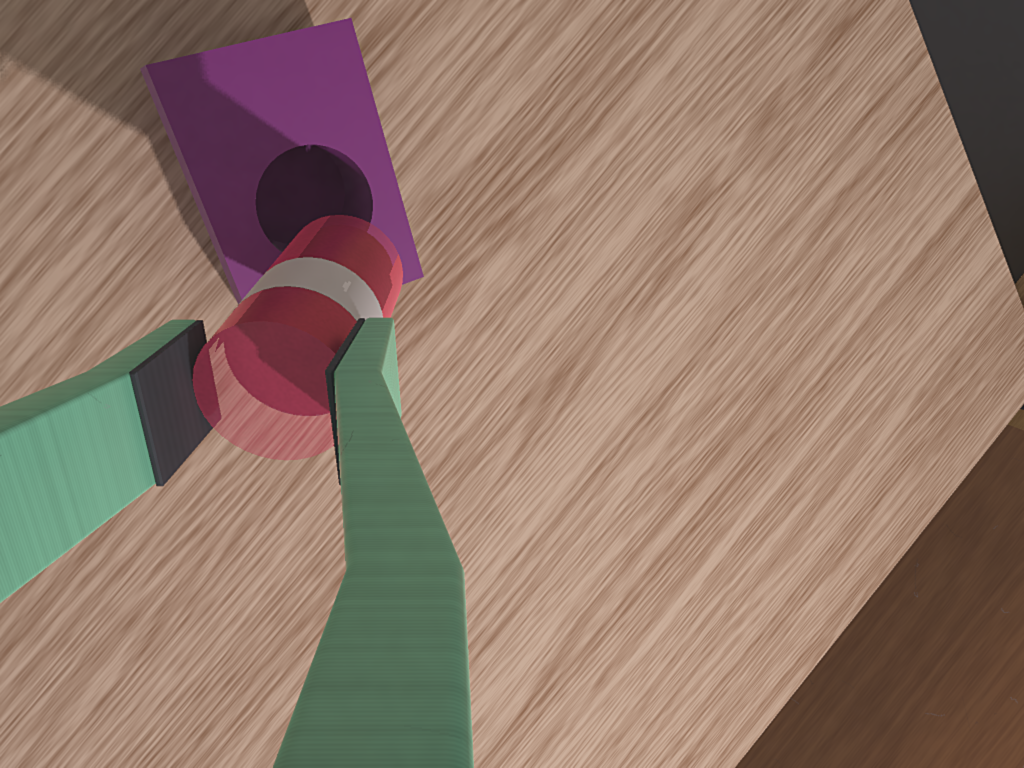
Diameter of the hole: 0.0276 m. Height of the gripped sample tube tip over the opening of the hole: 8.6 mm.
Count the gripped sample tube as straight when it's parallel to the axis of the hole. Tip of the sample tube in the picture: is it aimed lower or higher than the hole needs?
higher
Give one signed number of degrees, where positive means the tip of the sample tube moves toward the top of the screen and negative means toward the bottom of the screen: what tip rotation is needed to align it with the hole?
-7
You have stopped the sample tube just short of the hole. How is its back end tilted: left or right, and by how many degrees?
Left, 27°
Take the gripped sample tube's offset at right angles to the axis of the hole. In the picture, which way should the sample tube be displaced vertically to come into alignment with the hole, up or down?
Up
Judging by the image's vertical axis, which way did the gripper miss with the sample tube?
Down
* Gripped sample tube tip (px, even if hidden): (346,269)
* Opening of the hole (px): (316,205)
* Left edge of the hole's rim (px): (256,209)
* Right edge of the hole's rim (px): (372,201)
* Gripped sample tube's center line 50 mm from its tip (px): (288,370)
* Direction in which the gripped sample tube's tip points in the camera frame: [0.01, -0.49, 0.87]
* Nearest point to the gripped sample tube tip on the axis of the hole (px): (325,210)
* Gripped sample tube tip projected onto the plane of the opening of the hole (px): (337,262)
